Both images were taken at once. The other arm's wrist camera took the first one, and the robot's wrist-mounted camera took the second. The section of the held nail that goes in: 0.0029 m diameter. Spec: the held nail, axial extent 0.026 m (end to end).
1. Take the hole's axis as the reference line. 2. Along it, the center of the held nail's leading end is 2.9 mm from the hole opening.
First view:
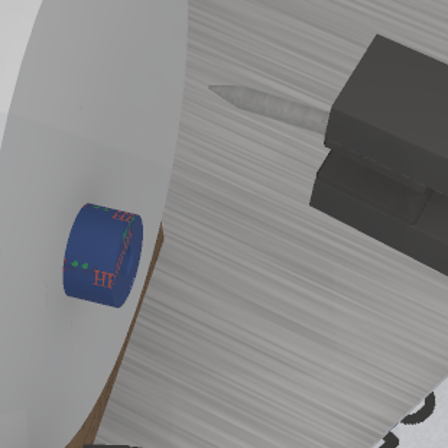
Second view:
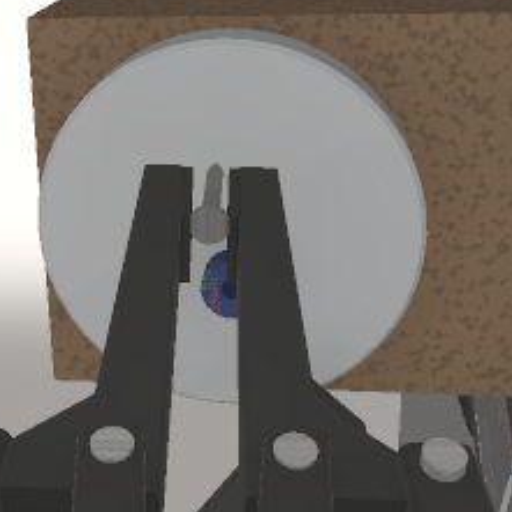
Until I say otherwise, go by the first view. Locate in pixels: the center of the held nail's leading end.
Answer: (208, 87)

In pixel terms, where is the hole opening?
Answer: (128, 261)

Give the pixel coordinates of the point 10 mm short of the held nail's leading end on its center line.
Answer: (282, 110)

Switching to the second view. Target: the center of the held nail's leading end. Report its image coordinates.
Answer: (216, 163)

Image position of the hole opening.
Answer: (231, 290)

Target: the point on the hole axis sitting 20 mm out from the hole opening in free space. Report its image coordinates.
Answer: (221, 340)

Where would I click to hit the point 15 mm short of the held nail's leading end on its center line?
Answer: (212, 196)

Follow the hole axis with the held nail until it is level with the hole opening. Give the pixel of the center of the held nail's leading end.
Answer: (217, 159)

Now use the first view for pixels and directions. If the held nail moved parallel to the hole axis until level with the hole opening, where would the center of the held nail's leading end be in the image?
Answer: (187, 82)

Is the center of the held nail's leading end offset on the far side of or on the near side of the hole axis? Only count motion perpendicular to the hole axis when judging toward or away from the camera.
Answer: far side

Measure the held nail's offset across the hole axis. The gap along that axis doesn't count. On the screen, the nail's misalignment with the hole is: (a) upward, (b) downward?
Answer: (a) upward

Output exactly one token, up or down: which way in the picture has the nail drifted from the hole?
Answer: up

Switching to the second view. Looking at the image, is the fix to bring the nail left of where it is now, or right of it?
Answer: The fix is to bring it right.
